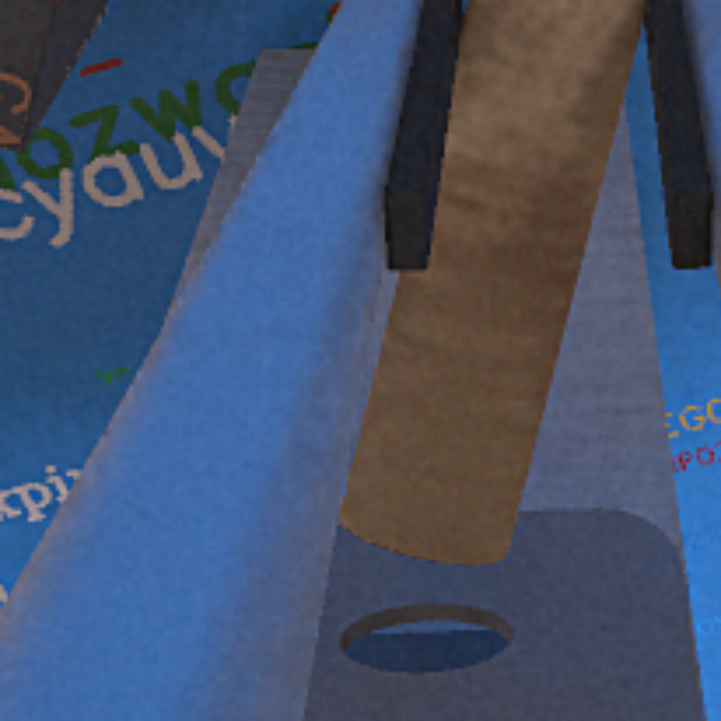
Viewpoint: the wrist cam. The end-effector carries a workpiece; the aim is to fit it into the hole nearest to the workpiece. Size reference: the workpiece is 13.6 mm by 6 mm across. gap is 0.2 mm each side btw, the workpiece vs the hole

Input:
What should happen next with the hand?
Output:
Tilt the workpiece's back end 17 deg left and 13 deg closer to the camera, pivoting on its tip. Then slide it straight in.

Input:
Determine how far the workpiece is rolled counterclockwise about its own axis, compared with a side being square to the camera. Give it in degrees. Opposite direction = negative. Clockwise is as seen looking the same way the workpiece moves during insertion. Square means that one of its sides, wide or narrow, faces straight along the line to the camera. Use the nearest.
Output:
5
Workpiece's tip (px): (422, 538)
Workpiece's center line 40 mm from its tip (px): (546, 46)
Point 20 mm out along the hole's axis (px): (416, 434)
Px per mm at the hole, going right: 12.6
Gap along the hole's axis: 10.0 mm
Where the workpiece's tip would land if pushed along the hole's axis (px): (427, 636)
